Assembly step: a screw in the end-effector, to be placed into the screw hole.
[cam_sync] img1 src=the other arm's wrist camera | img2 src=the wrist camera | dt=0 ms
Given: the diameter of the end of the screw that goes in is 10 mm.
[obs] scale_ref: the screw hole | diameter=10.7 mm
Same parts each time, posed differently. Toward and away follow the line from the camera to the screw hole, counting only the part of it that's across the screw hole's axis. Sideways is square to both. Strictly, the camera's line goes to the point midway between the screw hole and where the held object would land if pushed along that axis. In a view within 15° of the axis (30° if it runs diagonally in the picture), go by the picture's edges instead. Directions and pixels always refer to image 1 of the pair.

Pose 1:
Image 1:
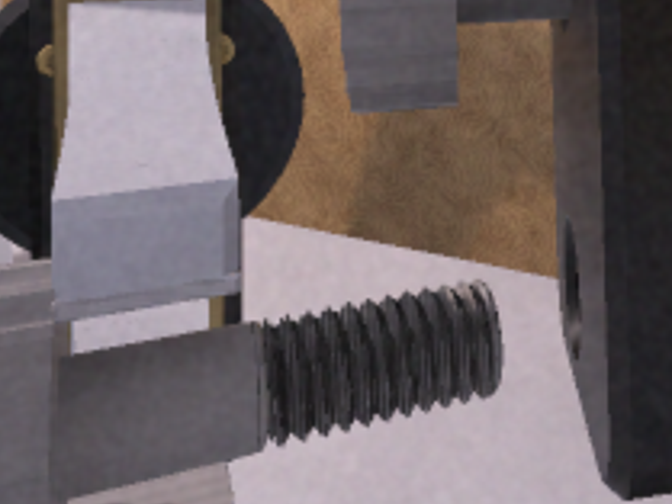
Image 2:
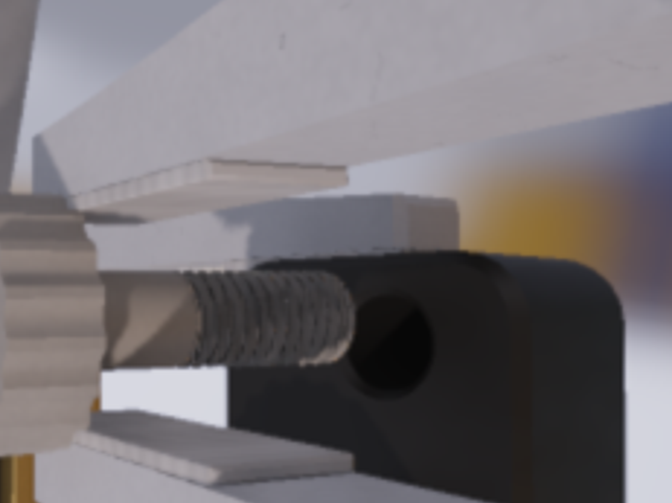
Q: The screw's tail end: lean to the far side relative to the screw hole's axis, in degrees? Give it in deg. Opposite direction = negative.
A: -15
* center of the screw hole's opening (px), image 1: (571, 286)

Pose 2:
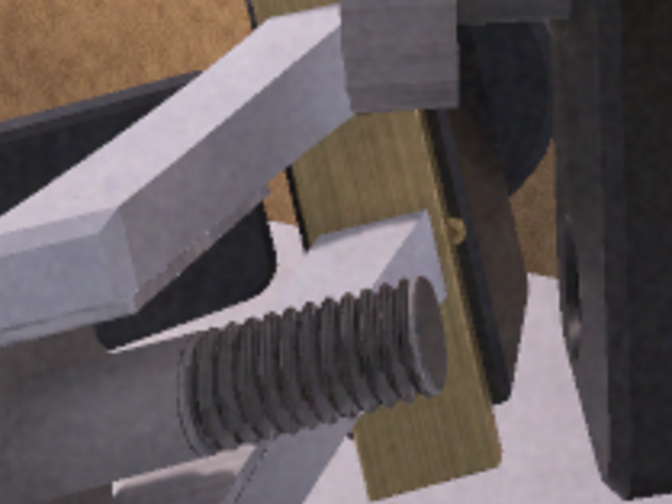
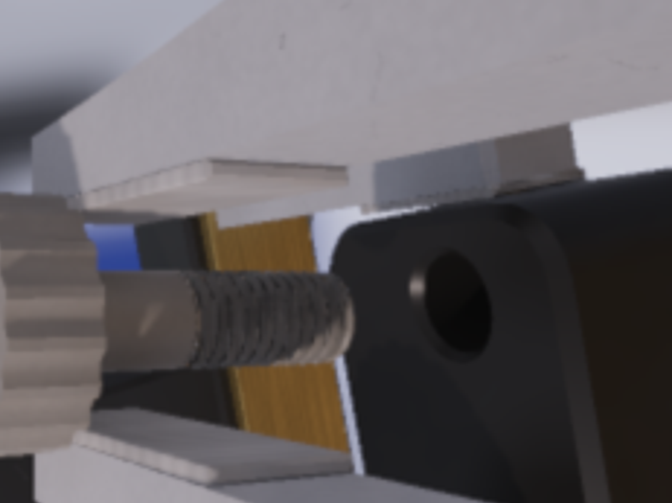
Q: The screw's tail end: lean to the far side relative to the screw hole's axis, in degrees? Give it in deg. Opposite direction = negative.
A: 11
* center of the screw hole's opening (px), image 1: (571, 286)

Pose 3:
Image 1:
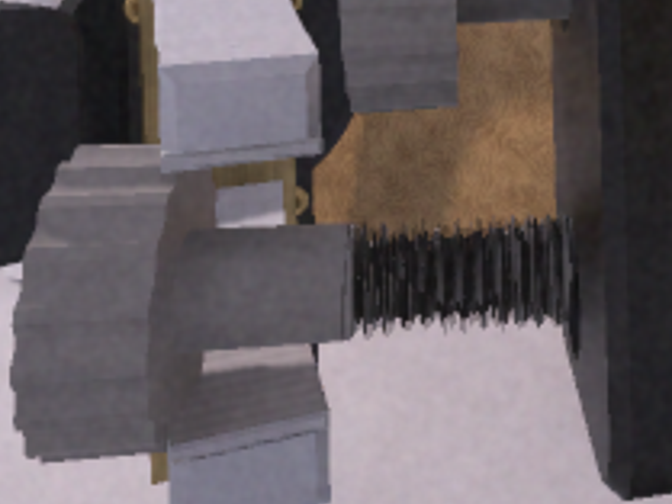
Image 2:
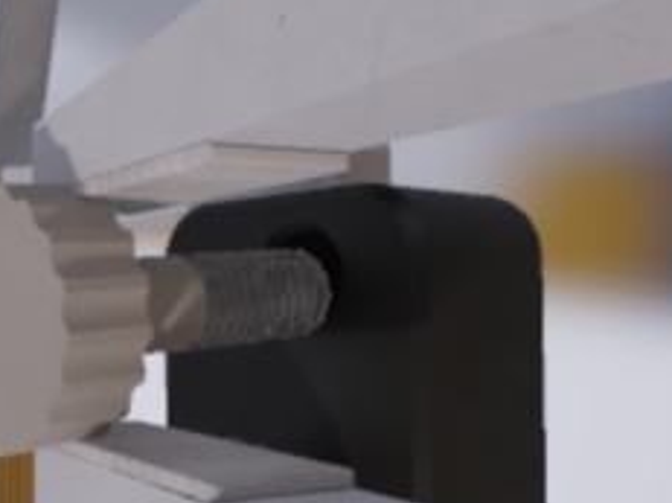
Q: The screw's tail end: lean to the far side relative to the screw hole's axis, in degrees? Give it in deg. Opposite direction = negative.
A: -1
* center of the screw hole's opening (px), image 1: (571, 286)

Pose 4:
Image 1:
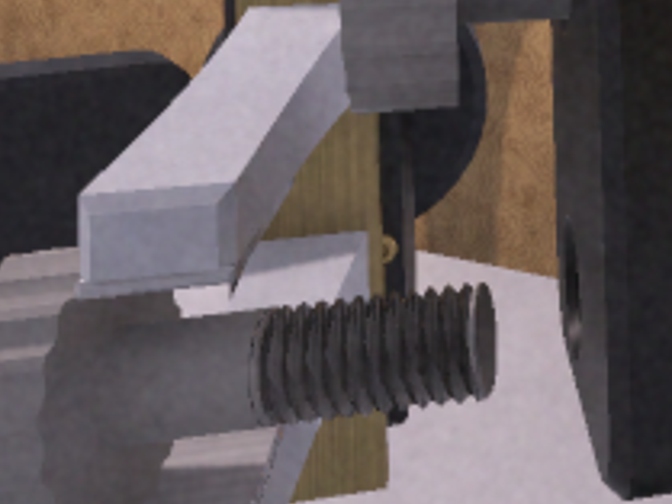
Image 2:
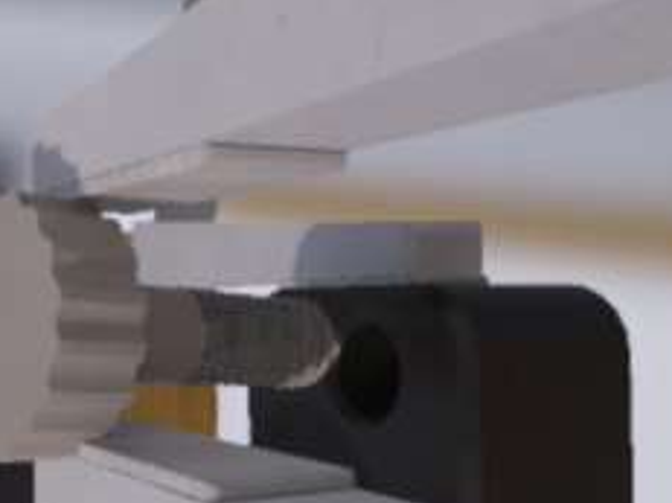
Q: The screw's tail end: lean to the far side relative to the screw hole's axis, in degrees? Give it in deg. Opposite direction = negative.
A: 12
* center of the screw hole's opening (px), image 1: (571, 286)

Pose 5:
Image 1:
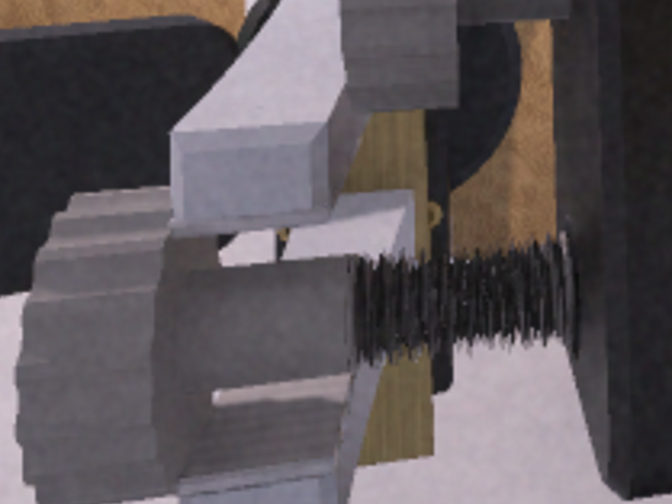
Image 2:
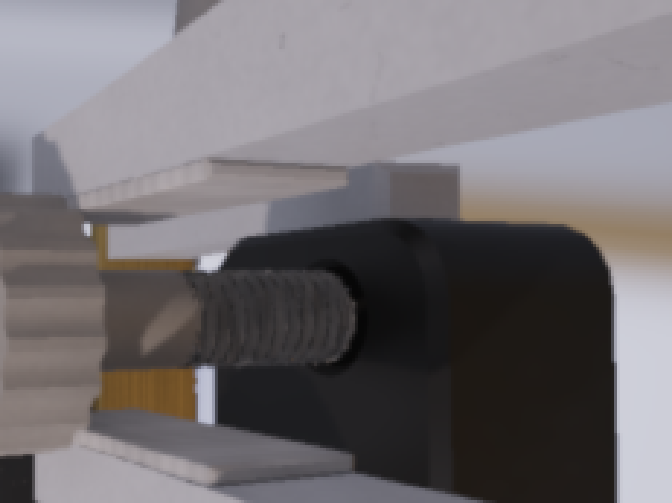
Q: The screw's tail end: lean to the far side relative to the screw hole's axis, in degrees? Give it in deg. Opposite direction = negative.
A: 0
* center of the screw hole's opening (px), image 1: (571, 286)
